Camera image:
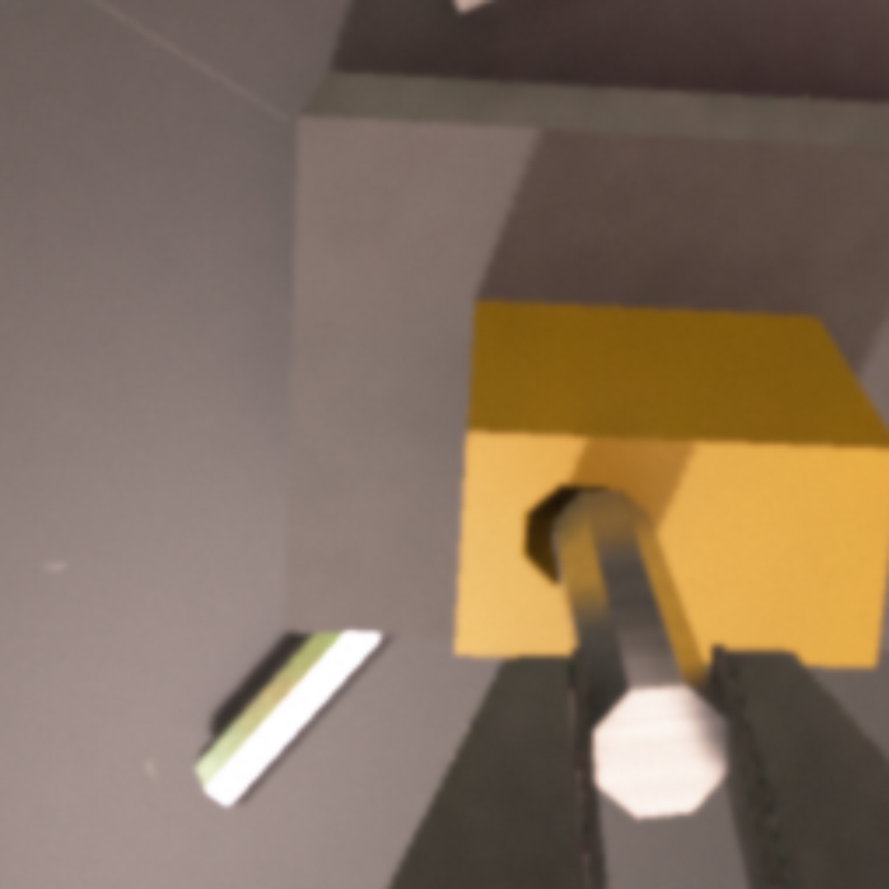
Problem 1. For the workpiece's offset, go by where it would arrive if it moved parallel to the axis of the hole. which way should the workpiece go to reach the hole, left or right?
left
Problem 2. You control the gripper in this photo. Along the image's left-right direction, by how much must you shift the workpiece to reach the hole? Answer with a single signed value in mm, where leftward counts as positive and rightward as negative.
+2.6 mm
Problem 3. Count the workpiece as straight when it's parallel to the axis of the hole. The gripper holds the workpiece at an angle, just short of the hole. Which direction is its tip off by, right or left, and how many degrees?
Left, 3 degrees
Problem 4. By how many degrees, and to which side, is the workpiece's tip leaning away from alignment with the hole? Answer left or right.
3 degrees, left
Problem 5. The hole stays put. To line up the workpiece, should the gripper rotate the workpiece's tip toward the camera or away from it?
Rotate the tip 5° toward the camera.
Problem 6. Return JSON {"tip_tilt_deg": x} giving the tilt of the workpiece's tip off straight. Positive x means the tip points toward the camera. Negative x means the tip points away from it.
{"tip_tilt_deg": -5}
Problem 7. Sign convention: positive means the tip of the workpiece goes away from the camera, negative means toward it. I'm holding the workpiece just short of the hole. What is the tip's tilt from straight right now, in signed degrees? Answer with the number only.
5
